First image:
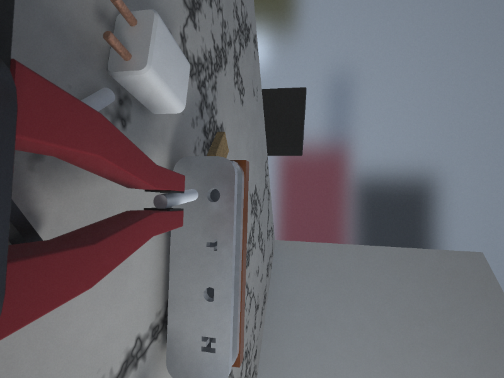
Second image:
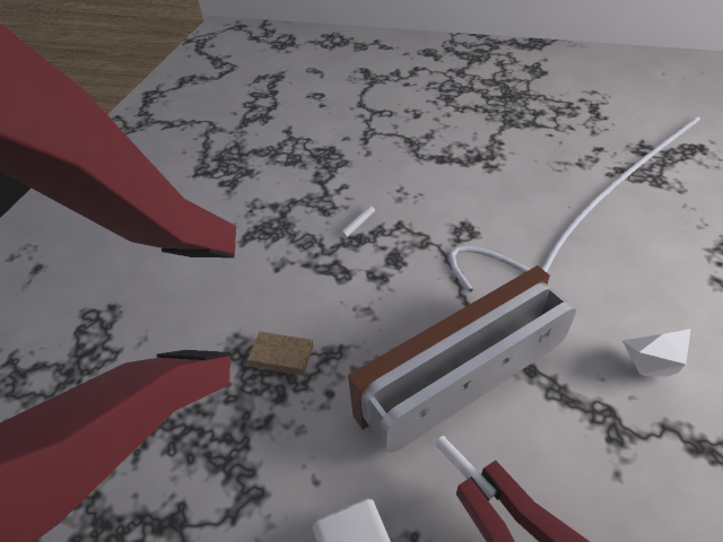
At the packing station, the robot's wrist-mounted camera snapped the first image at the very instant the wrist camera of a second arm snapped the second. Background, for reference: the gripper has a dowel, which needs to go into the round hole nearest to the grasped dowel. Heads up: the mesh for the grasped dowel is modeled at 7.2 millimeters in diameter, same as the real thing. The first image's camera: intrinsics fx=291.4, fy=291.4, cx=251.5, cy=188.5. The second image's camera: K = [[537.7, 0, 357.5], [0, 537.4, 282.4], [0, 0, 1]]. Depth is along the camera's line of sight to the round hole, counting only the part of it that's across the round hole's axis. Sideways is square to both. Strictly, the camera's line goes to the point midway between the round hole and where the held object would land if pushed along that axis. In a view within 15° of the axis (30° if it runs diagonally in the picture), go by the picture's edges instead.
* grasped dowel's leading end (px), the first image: [192, 194]
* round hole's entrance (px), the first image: [213, 195]
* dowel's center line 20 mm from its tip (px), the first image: [178, 197]
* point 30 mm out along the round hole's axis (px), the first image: [195, 195]
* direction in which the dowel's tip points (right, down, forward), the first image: [0.17, -0.06, 0.98]
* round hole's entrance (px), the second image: [423, 413]
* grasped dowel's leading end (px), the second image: [439, 440]
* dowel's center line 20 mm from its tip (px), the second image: [464, 466]
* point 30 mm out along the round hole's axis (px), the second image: [456, 454]
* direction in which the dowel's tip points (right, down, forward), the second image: [-0.61, -0.56, 0.56]
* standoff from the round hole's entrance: 16 mm
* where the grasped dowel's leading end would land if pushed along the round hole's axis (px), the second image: [422, 419]
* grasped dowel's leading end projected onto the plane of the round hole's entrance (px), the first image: [202, 195]
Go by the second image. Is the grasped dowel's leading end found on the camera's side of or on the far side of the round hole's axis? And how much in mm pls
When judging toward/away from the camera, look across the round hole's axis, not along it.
7 mm to the far side
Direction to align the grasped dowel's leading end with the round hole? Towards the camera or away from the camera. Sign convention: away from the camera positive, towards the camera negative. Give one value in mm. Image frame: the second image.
-7
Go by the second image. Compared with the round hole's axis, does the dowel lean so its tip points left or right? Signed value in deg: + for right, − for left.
-5
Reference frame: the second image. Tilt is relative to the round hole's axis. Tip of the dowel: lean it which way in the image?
Right
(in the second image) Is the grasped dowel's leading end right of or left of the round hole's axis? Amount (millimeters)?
3 mm left
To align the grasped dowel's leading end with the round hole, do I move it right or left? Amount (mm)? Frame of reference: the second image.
3 mm right
